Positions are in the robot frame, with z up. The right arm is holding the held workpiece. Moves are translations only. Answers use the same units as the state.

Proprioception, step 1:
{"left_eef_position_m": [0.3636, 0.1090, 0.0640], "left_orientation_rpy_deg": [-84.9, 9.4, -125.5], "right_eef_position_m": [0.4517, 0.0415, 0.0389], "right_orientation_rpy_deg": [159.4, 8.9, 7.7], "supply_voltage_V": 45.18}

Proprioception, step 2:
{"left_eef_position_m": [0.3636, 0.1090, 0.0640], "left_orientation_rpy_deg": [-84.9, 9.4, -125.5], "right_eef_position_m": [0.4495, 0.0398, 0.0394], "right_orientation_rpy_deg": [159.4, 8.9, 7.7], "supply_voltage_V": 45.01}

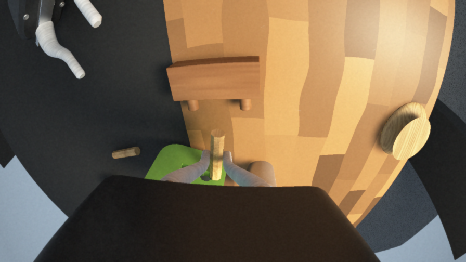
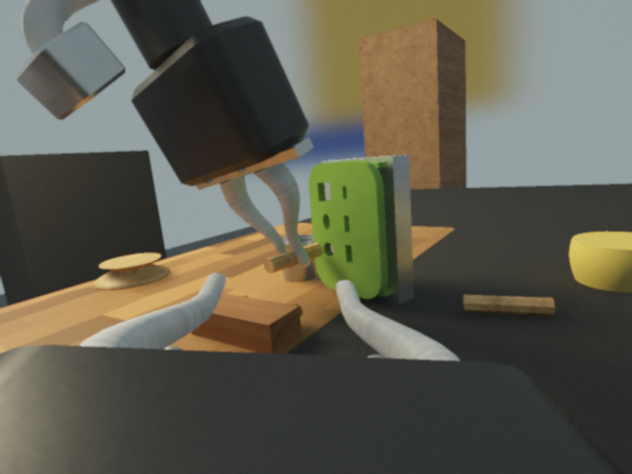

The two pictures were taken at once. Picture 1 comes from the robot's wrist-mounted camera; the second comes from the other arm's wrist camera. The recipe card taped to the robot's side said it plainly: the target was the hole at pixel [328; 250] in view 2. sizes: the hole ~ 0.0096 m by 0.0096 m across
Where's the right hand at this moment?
[0.4495, 0.0398, 0.0394]
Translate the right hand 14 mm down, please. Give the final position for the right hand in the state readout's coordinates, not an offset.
[0.4495, 0.0398, 0.0254]
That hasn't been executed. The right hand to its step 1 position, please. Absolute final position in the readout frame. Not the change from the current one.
[0.4517, 0.0415, 0.0389]
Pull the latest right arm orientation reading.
[159.4, 8.9, 7.7]
